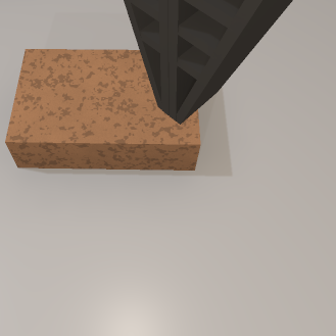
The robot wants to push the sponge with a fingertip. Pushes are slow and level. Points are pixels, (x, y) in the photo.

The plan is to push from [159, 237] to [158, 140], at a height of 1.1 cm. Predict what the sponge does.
It slides, and turns counterclockwise by about 20° (seen from above).
